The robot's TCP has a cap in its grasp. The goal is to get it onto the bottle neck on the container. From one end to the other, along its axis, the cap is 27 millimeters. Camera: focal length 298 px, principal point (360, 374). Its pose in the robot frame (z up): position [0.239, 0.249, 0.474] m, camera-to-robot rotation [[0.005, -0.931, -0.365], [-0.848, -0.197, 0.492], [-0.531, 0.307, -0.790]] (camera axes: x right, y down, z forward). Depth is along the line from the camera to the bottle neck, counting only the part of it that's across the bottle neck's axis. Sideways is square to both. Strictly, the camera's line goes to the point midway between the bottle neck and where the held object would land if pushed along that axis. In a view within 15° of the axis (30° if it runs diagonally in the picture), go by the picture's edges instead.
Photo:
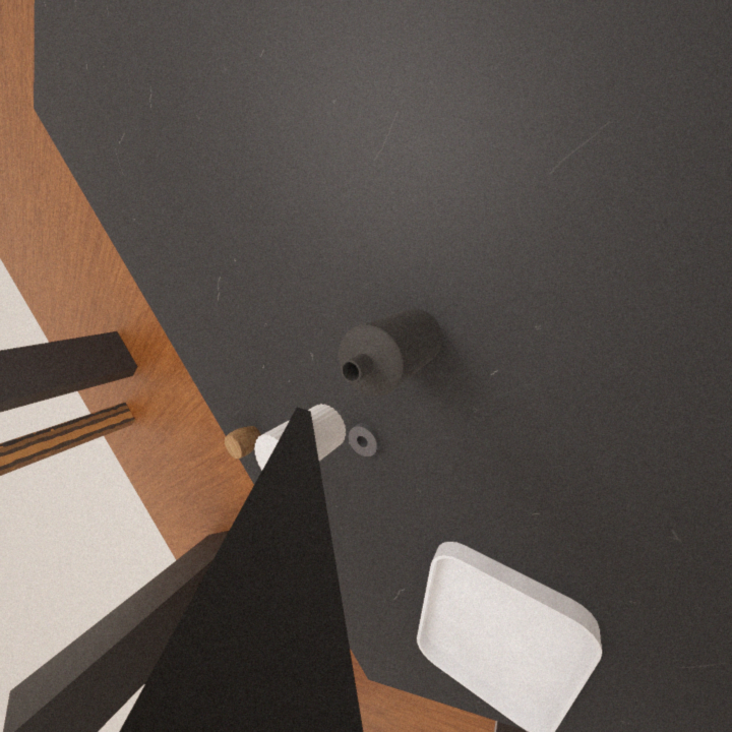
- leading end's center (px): (327, 425)
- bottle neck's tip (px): (350, 371)
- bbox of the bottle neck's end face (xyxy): [340, 359, 360, 383]
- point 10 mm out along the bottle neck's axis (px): (338, 378)
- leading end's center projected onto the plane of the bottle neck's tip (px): (372, 392)
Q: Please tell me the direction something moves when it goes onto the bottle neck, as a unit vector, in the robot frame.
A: [0.00, 0.00, -1.00]
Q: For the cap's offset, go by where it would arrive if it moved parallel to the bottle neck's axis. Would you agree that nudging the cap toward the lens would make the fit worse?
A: Yes
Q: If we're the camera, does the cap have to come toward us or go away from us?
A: away from us
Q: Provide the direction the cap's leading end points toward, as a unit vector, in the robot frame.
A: [-0.03, -0.01, -1.00]
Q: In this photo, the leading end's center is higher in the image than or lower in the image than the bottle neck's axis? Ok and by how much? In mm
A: 14.5 mm lower
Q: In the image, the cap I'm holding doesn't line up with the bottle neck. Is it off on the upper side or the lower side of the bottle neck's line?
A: lower
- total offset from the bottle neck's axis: 15.3 mm
